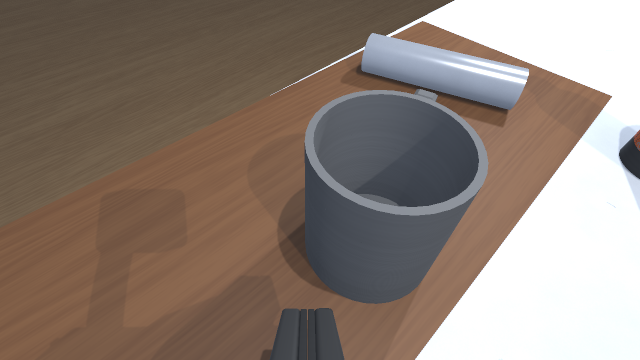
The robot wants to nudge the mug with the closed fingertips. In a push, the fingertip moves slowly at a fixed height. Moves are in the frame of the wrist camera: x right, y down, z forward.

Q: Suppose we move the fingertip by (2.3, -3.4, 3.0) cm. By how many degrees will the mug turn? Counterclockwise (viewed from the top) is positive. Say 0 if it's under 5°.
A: 0

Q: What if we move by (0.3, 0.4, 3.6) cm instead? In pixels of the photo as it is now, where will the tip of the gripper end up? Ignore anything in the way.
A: (317, 301)

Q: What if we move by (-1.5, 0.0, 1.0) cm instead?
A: (267, 317)

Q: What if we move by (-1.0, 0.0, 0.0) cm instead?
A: (276, 329)

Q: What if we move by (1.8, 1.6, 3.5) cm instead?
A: (351, 329)

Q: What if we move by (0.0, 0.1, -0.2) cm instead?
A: (307, 335)
